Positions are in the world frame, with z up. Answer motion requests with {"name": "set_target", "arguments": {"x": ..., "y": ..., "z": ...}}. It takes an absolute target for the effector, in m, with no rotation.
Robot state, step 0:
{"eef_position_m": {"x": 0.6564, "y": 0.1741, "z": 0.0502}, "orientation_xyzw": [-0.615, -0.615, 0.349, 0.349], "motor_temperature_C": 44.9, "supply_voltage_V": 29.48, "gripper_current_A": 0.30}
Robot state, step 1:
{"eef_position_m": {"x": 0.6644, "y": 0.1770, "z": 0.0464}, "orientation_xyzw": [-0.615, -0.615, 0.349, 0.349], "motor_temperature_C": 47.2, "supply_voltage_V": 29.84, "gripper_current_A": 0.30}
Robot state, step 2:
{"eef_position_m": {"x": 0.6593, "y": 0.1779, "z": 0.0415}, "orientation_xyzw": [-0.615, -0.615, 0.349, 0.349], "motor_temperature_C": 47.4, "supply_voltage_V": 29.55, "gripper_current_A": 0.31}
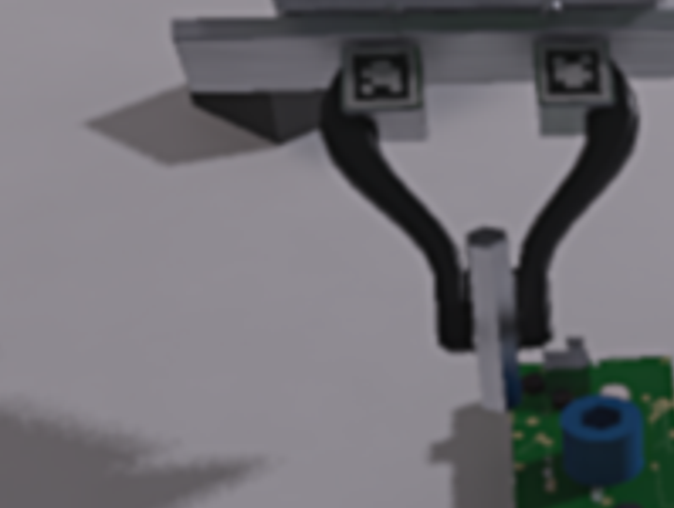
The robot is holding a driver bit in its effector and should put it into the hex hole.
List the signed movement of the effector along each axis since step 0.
{"x": 0.0029, "y": 0.0038, "z": -0.0087}
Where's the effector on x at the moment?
0.6593 m
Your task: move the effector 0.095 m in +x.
{"name": "set_target", "arguments": {"x": 0.7543, "y": 0.1779, "z": 0.0415}}
